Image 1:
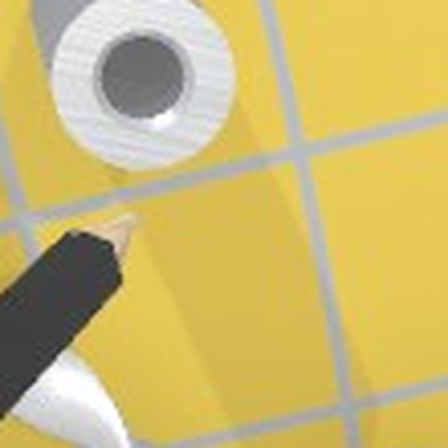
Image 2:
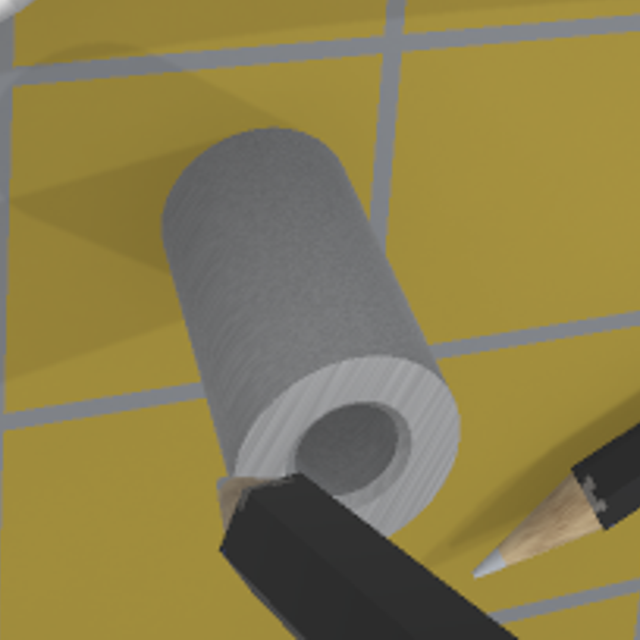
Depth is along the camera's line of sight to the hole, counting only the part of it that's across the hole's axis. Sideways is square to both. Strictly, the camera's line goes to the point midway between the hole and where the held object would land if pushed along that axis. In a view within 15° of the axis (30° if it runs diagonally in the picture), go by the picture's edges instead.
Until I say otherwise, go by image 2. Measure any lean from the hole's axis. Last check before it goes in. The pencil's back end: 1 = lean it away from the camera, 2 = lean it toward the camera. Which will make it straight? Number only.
1

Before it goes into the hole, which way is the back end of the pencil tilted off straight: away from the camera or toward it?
The back end is tilted 21.6° toward the camera.

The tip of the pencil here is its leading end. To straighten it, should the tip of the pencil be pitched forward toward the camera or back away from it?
The tip should be pitched forward toward the camera.

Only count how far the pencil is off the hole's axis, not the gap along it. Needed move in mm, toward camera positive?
-9 mm

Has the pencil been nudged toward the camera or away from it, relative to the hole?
Toward it

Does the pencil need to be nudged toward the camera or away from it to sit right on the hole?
Away from it

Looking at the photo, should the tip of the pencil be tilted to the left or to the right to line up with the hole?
To the right.

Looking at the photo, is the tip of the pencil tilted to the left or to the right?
To the left.

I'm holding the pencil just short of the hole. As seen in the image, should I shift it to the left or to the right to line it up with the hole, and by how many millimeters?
To the right, 10 mm

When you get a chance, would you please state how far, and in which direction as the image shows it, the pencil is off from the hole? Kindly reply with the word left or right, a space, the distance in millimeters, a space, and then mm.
left 10 mm

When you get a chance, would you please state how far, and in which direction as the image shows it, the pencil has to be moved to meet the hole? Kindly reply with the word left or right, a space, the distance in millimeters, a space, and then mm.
right 10 mm
